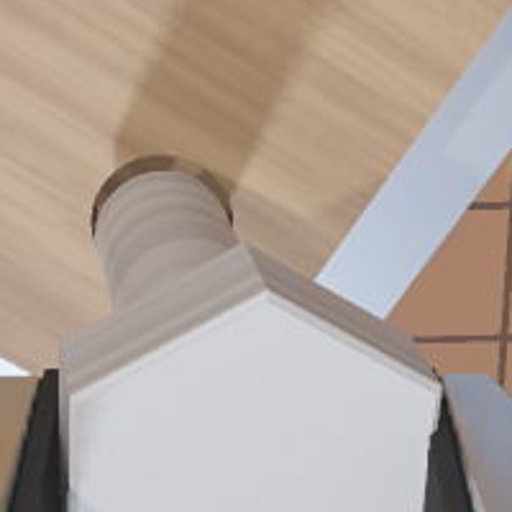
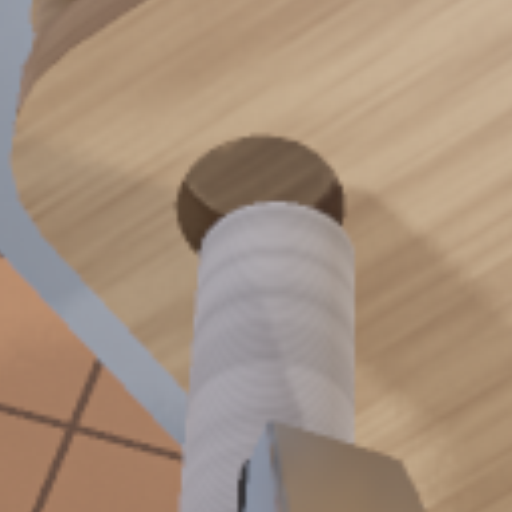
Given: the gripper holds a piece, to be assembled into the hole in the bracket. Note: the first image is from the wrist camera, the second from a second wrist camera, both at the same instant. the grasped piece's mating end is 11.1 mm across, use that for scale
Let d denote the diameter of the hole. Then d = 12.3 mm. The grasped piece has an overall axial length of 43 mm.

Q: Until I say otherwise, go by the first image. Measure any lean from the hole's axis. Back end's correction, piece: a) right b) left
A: b
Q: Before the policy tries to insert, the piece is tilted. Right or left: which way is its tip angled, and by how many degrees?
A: Left, 8 degrees
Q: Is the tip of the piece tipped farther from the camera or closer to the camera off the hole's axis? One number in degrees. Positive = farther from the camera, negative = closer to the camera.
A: 1
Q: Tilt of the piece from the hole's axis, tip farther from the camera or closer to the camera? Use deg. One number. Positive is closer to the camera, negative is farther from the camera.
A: -1
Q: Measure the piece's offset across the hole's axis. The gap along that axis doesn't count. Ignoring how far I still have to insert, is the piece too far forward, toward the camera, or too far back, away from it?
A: It's too far forward.
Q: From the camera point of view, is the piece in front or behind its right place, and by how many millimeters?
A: In front, 1.2 mm
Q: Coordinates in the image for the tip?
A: (161, 235)
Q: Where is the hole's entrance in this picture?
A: (162, 223)
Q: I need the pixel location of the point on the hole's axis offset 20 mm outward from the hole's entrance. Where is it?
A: (159, 318)
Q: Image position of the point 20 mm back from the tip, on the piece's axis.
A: (198, 334)
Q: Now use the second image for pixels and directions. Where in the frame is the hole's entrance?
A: (260, 207)
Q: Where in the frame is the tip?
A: (277, 261)
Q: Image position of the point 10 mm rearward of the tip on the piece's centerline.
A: (273, 365)
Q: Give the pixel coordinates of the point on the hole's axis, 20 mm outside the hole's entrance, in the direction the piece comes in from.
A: (264, 382)
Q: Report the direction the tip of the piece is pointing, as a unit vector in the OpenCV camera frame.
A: [0.00, -0.51, 0.86]
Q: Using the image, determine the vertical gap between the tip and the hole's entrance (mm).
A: 6.0
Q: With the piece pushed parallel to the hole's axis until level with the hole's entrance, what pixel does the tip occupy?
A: (275, 212)
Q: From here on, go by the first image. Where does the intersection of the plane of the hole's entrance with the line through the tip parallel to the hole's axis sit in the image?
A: (162, 210)
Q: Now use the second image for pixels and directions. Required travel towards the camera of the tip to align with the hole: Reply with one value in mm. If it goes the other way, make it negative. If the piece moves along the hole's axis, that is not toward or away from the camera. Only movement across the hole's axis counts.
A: 0.5
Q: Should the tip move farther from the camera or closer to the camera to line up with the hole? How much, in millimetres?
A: 0.5 mm closer
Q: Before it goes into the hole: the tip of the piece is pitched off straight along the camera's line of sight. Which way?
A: Toward the lens
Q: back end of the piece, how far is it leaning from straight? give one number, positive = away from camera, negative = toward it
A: +8°
